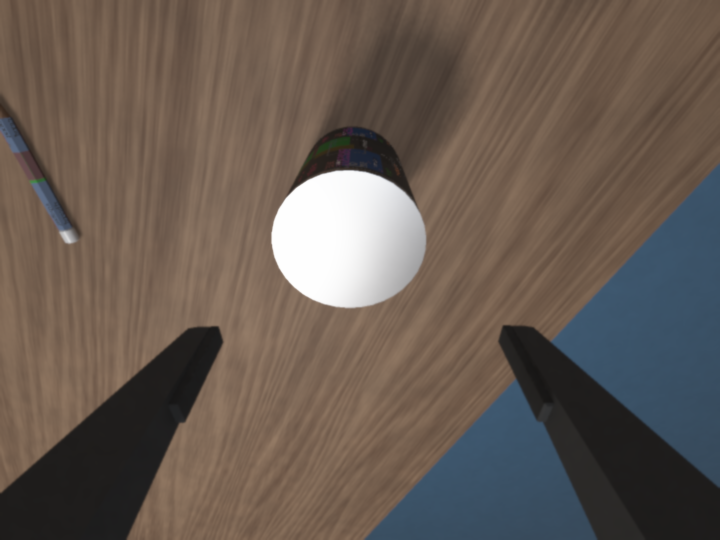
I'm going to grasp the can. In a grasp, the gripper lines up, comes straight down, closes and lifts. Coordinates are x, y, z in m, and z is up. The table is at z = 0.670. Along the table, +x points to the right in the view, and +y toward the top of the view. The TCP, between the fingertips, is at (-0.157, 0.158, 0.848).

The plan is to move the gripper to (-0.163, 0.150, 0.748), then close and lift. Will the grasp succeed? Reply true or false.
true
